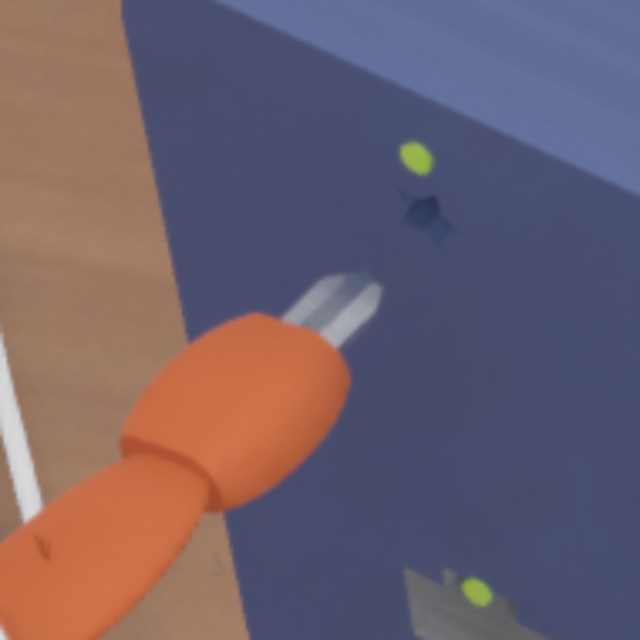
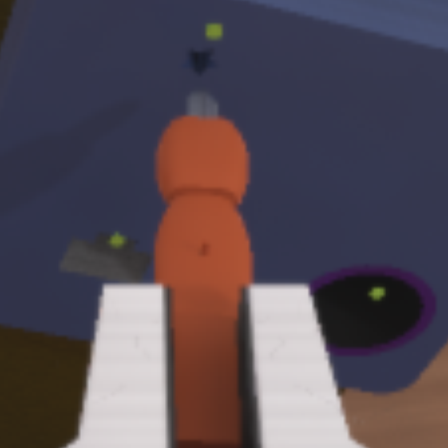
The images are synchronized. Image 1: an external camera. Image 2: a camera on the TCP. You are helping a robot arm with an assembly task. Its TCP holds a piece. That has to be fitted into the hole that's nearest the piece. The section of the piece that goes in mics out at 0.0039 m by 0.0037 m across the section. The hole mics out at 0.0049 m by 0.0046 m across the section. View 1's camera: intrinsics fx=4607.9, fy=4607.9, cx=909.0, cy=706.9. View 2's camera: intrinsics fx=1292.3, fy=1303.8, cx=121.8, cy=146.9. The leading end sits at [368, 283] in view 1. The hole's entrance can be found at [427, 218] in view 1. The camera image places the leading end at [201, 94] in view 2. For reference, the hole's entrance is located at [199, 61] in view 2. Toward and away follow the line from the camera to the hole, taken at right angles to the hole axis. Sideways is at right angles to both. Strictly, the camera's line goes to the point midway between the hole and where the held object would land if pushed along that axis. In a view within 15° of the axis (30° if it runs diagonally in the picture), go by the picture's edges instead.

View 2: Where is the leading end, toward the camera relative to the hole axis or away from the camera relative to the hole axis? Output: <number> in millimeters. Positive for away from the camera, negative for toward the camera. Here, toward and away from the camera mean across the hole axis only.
0.0
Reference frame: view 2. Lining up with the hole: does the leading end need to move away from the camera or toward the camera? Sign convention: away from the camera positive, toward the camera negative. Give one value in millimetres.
0.0
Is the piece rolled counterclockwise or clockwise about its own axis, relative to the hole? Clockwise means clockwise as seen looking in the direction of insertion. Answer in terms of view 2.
counterclockwise
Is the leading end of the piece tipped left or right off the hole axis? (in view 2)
right
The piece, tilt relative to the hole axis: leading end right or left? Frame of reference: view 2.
right
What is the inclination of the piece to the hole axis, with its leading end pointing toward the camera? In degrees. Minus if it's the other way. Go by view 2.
-2
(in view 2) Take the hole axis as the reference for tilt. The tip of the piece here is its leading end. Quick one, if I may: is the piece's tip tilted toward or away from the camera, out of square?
Away
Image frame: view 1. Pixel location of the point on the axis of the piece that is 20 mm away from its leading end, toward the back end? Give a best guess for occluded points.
[142, 502]
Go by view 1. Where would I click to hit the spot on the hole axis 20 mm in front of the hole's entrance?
[220, 443]
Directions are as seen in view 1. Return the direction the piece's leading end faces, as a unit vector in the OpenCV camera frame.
[0.57, -0.65, 0.50]
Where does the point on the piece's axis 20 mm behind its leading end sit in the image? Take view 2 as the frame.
[202, 217]
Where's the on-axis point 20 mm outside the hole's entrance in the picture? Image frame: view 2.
[206, 181]
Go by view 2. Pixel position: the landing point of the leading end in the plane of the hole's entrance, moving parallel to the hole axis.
[199, 61]
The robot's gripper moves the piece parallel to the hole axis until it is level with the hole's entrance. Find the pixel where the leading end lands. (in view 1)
[427, 218]
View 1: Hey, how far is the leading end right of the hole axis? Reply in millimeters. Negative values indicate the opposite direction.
0.0
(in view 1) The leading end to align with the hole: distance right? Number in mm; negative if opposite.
0.0
